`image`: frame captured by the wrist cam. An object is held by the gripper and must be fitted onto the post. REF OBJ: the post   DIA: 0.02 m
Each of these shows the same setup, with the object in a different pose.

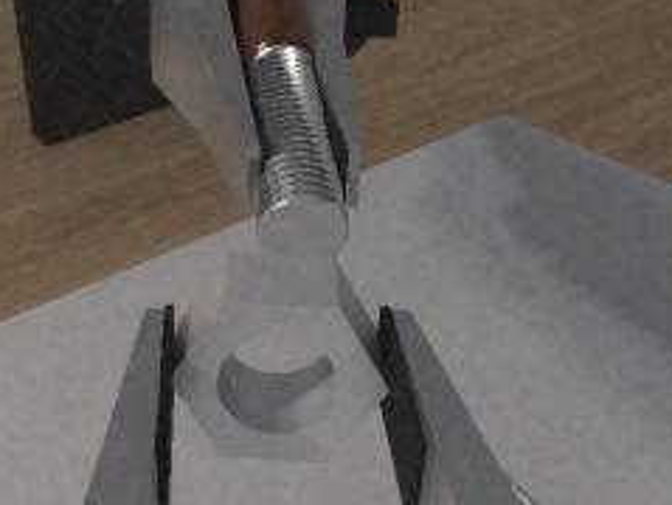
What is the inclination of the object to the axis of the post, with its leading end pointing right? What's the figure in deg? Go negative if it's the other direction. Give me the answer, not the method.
2
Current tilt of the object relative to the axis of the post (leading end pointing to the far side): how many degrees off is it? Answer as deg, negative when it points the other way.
9
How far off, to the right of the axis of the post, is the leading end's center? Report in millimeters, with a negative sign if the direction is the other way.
-7.2
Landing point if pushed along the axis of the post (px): [268, 225]

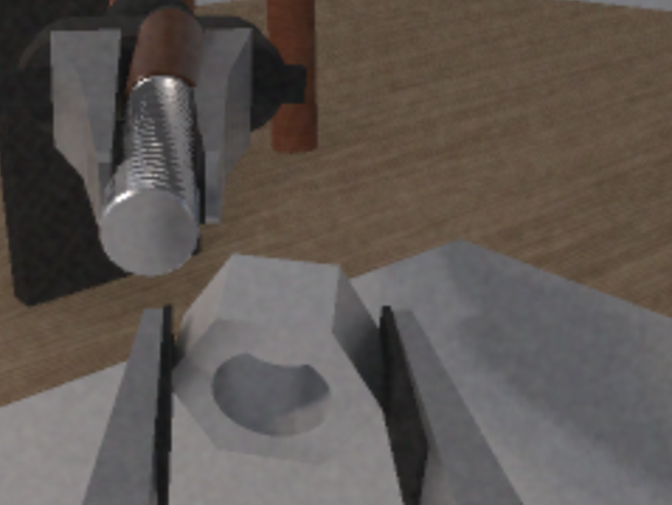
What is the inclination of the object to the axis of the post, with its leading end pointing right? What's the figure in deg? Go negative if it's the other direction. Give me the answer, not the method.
11
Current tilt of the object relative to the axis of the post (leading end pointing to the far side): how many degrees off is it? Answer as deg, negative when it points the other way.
-10
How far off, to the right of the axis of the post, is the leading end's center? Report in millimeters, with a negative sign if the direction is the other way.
25.1
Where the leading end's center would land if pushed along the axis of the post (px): [277, 282]
